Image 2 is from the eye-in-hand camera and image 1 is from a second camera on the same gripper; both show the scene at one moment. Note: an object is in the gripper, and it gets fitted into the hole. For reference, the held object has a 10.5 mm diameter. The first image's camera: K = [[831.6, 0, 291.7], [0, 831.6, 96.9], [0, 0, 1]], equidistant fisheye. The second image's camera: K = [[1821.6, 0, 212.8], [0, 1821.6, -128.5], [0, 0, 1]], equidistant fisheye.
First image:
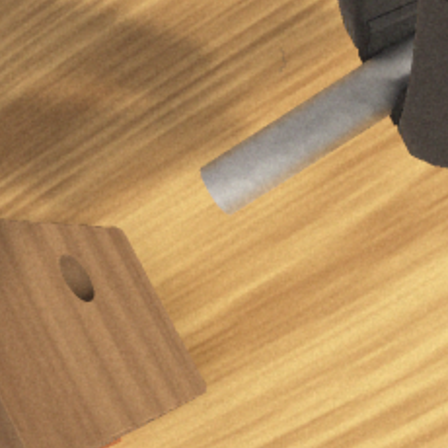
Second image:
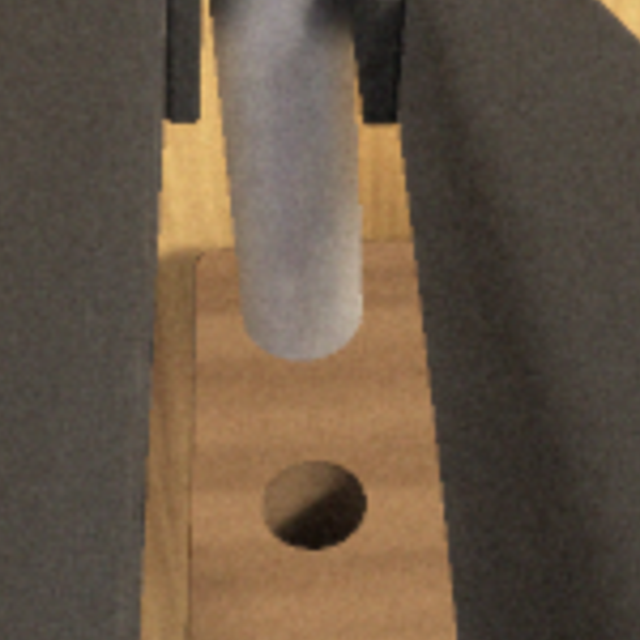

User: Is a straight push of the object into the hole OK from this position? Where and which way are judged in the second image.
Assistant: Yes. It's lined up and straight, so slide it straight in.
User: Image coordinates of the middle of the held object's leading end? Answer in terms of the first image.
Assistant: [216, 190]
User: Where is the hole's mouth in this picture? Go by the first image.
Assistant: [76, 278]
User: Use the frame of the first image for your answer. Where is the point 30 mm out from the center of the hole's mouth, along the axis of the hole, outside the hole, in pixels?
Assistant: [199, 201]
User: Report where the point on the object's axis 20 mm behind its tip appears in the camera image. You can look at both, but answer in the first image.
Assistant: [306, 134]
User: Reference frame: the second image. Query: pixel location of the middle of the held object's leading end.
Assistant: [301, 311]
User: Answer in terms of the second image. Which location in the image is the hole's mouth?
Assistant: [314, 504]
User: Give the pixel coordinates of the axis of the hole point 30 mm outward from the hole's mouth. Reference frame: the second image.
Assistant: [303, 337]
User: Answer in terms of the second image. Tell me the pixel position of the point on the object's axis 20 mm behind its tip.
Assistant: [292, 164]
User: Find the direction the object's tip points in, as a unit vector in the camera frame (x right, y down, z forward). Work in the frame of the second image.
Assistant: [0.07, 0.76, 0.64]
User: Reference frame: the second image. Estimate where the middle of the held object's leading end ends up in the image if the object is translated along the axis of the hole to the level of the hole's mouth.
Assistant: [314, 505]
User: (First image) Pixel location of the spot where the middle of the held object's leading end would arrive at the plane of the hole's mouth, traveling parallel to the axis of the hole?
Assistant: [76, 278]
